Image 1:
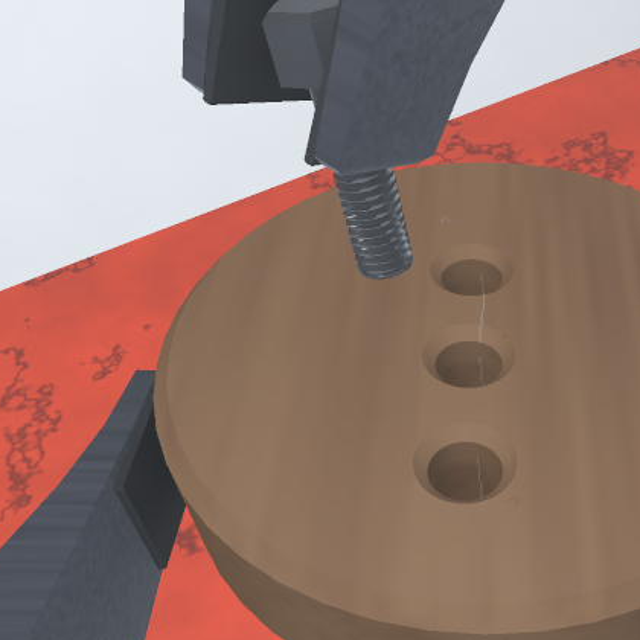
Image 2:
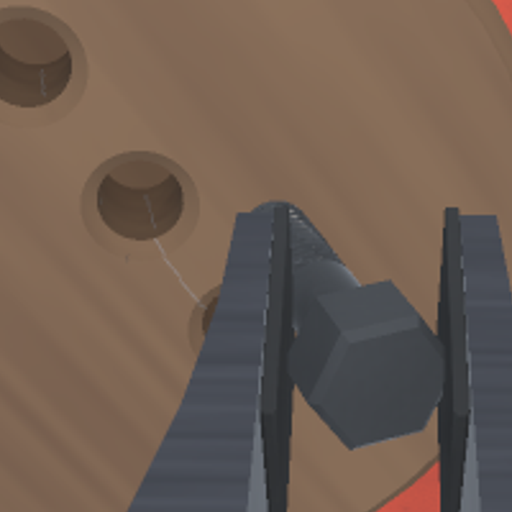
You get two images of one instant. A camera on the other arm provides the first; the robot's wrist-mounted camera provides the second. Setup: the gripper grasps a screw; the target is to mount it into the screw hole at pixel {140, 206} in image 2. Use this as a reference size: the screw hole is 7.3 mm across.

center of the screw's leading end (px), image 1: (386, 266)
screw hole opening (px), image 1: (468, 354)
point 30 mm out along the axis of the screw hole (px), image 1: (465, 74)
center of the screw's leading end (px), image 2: (272, 232)
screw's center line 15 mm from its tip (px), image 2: (334, 316)
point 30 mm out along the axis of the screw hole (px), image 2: (144, 379)
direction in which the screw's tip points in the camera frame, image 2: [-0.36, -0.47, 0.81]
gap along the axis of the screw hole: 6.9 mm
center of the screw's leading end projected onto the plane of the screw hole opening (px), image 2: (265, 200)
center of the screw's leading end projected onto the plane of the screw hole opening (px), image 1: (392, 317)

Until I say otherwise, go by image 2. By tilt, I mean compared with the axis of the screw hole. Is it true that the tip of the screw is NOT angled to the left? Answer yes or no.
no

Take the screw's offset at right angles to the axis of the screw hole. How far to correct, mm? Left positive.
10.5 mm

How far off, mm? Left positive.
-10.5 mm

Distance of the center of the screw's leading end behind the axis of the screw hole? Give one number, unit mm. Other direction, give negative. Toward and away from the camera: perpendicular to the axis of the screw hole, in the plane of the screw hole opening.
0.8

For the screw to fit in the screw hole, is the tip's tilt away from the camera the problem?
No

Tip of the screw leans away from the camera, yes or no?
No

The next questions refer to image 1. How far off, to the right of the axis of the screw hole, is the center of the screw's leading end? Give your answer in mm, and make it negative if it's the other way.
-8.1

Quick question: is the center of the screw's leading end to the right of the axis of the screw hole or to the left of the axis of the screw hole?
left
